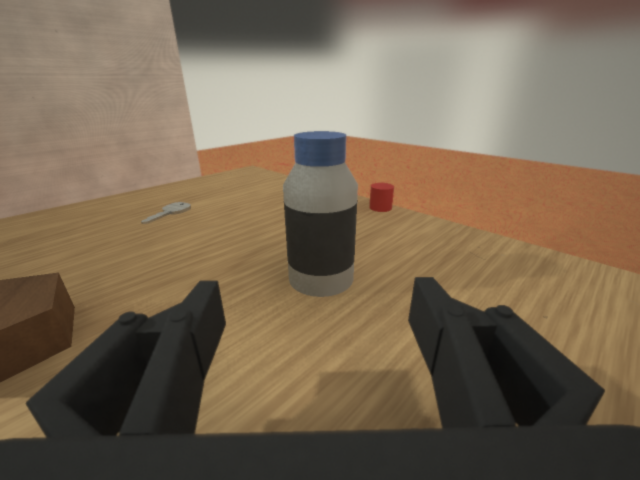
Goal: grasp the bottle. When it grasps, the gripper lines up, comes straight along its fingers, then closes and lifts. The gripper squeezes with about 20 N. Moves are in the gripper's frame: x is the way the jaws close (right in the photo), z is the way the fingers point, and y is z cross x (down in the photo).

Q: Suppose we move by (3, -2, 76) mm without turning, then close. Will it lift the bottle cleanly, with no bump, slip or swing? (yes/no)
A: yes

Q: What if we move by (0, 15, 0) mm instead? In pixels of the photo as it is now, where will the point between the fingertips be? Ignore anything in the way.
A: (317, 330)

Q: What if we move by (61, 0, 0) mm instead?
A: (473, 298)

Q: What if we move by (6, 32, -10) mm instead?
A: (332, 381)
